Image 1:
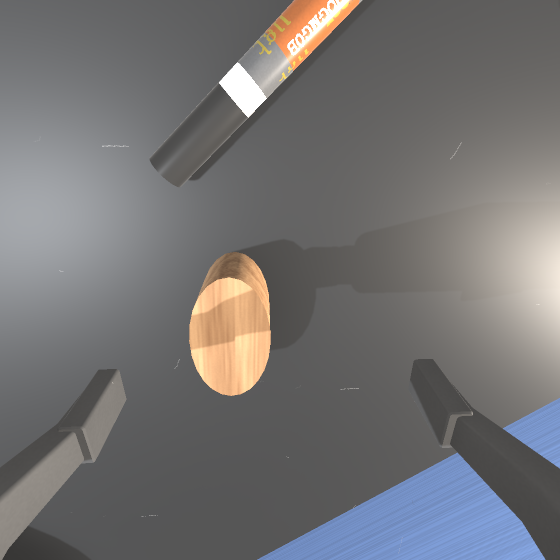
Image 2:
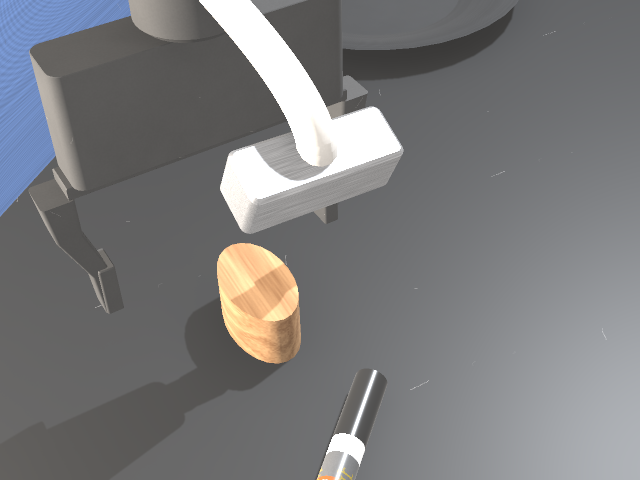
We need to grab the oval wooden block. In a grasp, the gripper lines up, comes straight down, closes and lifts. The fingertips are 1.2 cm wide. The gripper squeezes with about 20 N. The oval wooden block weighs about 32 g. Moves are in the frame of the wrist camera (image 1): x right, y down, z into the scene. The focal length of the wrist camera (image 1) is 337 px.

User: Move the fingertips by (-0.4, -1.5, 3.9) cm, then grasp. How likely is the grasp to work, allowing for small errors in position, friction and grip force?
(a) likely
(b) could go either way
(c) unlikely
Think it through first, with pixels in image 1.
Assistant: Open fingertips: (151, 328) and (371, 322)
Their height above the table: 1.5 cm
Way in: clear.
The fingers overlap it by 1.6 cm from their tips.
Width at the pads: 3.5 cm
Once gripped, the pads press on it head-on.
Weight: about 32 g
Center of mass: (233, 323), 0.3 cm horizontally from the middle of where it's gripped
The pads can hold that.
Answer: a

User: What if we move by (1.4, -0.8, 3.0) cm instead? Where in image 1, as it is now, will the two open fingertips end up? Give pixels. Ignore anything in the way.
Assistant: (184, 347) and (415, 340)

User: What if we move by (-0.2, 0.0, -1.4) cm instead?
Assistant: (98, 398) and (421, 386)
